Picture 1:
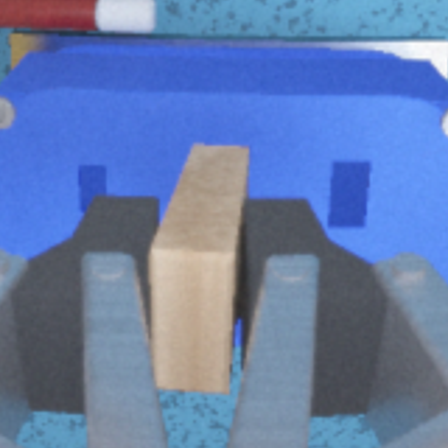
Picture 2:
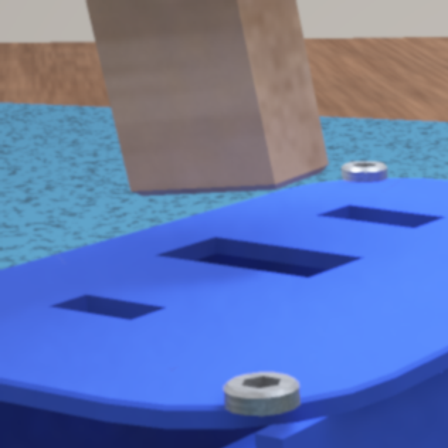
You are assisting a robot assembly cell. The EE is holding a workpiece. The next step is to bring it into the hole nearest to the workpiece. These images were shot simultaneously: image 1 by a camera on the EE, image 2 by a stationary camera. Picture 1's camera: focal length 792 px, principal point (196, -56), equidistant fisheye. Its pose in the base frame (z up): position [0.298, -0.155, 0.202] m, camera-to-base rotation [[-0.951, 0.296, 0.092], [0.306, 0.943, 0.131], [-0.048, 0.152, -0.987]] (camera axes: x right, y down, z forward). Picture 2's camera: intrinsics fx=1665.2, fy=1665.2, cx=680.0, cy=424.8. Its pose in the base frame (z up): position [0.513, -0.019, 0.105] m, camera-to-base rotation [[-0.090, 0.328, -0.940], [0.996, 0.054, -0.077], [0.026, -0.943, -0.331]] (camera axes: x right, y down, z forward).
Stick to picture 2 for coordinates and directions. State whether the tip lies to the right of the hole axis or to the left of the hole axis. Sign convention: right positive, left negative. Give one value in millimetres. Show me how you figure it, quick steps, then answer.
Tip at (231, 184), hole at (259, 256)
Gap along the axis ≈ 8.4 mm
Pushed straight in, it lands at (235, 253)
Its miss has a component of 24.1 px left
Scale that way ≈ 8.53 px/mm
Offset = 24.1 / 8.53 = 2.8 mm
Final answer: -2.8
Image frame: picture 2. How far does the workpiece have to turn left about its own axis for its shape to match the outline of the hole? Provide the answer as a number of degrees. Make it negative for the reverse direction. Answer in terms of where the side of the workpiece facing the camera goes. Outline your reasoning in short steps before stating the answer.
Across its tip, its midline runs from (166, 187) to (298, 181)
Matched to the hole, that would run from (166, 187) to (298, 181)
So it's rolled about 0°
Final answer: 0
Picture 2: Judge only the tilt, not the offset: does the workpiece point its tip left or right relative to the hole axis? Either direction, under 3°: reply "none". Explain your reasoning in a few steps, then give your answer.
Tip at (231, 184)
20 mm back along its center line: (194, 14)
If it were straight, that would be at (220, 13)
The difference has a component of 26.0 px left
At about 8.96 px/mm, that's 26.0 / 8.96 = 2.9 mm
Its rear end leans asin(2.9 / 20) = 8° that way, so its tip points right
Final answer: right
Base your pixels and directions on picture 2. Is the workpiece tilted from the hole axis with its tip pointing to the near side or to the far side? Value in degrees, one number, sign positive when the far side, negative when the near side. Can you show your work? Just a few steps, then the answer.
If it were straight, the workpiece would be seen about 79° from end-on
It's seen about 82° from end-on
Its rear end leans 82 - 79 = 3° to the far side, so its tip points to the near side
Final answer: -3
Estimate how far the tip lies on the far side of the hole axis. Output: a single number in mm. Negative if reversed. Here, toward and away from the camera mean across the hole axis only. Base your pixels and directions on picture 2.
2.2
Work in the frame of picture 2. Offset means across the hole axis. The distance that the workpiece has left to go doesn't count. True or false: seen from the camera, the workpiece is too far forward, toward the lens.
False
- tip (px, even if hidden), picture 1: (220, 197)
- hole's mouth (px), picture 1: (220, 194)
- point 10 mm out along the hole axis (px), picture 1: (219, 217)
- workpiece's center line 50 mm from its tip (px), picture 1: (192, 315)
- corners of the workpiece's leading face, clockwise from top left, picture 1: (198, 147), (245, 149), (241, 245), (195, 243)
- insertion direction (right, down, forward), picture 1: [0.05, -0.15, 0.99]
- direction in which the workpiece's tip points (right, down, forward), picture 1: [0.10, -0.01, 0.99]
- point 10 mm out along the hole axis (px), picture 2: (255, 174)
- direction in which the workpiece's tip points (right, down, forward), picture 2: [0.13, 0.94, 0.32]
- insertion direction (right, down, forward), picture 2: [-0.03, 0.94, 0.33]
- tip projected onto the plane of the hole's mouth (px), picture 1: (221, 178)
